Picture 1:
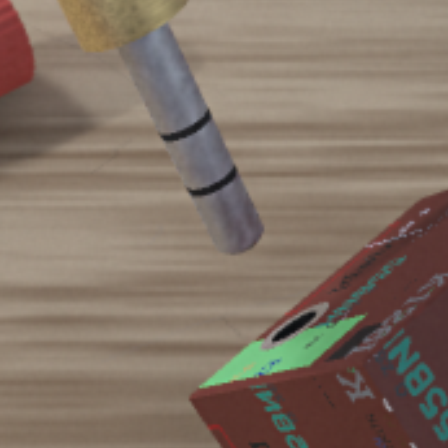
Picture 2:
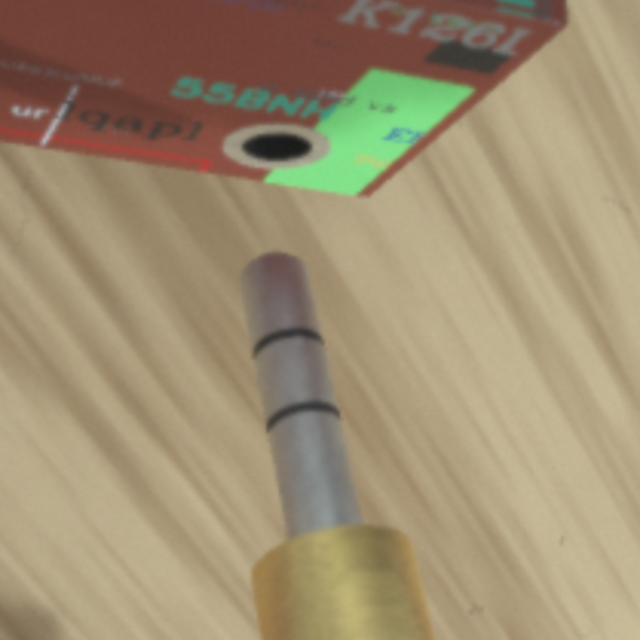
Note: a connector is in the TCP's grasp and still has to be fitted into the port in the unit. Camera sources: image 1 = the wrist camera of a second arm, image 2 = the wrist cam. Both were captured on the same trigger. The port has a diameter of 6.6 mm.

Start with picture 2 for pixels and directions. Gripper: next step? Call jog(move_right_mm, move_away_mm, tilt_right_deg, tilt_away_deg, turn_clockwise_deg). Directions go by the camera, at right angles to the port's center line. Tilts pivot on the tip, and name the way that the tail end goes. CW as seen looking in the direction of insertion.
jog(0.6, -0.1, -9, 16, 0)
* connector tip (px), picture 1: (243, 243)
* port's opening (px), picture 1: (294, 326)
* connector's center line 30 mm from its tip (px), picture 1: (135, 20)
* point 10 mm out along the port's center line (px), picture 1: (250, 258)
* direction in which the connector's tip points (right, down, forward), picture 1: [0.40, 0.74, 0.54]
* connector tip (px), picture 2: (271, 266)
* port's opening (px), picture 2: (277, 146)
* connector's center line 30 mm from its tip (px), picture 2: (332, 563)
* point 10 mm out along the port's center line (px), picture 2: (277, 246)
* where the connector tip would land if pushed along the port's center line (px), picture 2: (271, 147)
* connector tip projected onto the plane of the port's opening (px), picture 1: (295, 324)
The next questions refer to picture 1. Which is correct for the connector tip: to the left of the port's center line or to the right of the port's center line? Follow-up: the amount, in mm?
right, 0.3 mm
